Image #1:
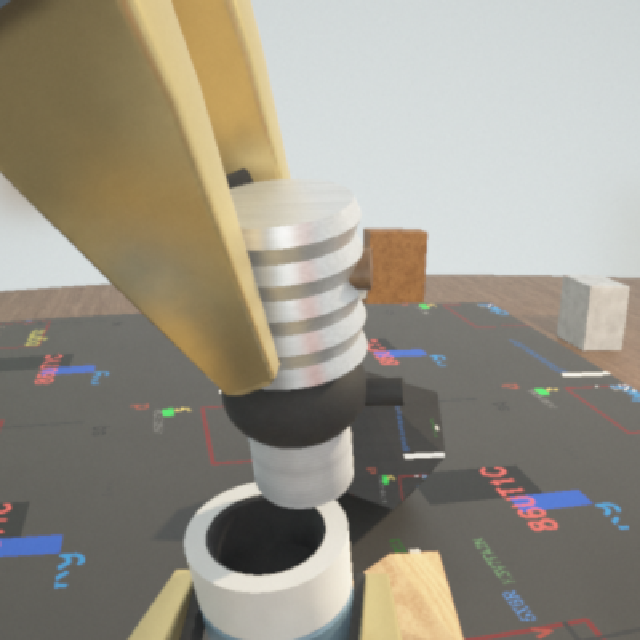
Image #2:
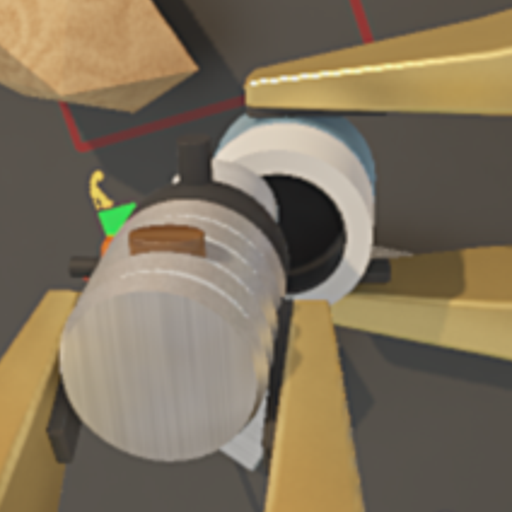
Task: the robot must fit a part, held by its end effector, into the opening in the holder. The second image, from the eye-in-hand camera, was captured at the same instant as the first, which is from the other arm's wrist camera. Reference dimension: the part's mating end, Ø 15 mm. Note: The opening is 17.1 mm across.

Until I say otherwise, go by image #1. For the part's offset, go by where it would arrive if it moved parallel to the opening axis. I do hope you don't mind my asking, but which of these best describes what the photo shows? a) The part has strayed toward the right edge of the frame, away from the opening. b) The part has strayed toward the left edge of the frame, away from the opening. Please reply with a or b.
a
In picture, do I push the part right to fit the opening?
No
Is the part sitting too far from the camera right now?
Yes
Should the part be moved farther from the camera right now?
No
